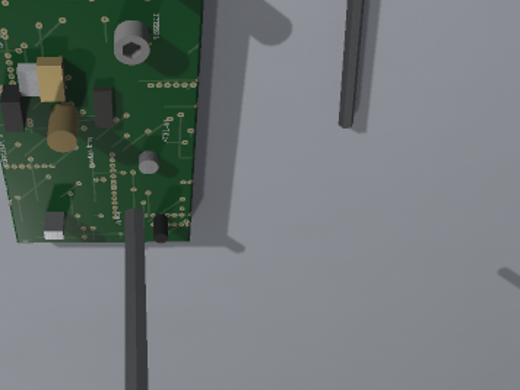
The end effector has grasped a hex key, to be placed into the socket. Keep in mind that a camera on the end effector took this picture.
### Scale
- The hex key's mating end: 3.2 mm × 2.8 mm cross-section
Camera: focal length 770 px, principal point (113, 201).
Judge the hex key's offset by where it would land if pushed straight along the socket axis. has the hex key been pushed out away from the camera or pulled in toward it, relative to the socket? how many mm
pulled in toward the camera, 2 mm
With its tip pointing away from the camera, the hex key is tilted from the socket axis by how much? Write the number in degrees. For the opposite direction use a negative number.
5
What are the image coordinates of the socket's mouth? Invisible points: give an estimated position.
(131, 50)
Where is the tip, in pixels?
(134, 214)
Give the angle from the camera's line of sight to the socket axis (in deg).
37°
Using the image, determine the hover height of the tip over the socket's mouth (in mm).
43 mm
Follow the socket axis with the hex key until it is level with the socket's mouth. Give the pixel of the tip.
(134, 40)
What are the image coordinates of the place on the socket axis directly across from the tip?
(130, 224)
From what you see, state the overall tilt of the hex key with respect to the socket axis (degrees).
6°
